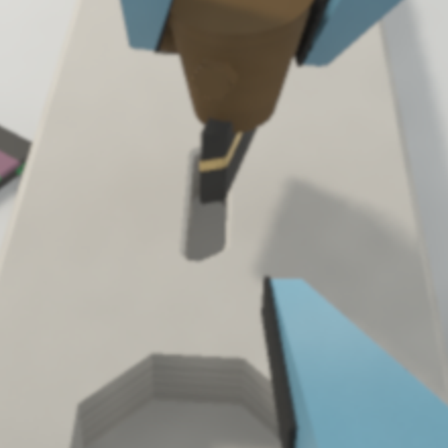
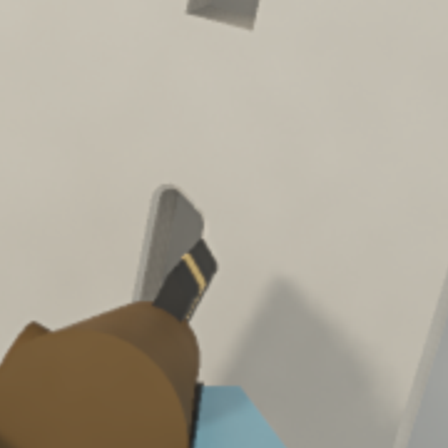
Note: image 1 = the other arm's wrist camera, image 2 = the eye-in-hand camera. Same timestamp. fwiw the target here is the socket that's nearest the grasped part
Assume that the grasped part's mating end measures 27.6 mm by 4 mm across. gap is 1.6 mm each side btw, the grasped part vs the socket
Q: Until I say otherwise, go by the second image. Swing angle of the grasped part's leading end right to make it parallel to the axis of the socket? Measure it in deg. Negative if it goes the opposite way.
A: 0.0
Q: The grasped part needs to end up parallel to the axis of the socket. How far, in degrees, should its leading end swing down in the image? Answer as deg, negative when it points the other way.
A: 0.0
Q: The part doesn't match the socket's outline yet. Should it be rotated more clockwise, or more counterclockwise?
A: It should be rotated more counterclockwise.
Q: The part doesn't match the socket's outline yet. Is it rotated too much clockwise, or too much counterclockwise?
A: It's rotated too much clockwise.
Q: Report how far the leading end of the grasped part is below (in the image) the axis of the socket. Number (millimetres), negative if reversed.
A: 0.7
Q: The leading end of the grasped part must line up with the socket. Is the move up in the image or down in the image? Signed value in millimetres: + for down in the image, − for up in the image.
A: -0.7
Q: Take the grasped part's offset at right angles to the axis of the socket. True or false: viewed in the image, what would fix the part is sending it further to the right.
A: False
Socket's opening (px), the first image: (208, 200)
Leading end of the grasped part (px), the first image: (232, 160)
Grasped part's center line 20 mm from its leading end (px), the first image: (236, 68)
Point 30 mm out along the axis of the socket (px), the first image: (210, 68)
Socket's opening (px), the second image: (164, 292)
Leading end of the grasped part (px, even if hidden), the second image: (172, 324)
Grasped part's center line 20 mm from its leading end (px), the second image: (124, 385)
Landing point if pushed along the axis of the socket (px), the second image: (192, 299)
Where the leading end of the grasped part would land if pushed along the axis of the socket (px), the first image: (230, 200)
